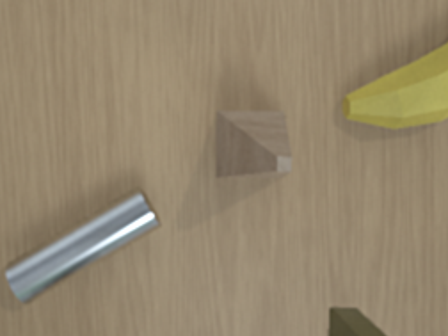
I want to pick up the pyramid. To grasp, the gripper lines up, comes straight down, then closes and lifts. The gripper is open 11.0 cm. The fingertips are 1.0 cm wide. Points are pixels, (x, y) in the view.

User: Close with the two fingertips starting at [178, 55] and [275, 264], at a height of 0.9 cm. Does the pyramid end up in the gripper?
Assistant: No
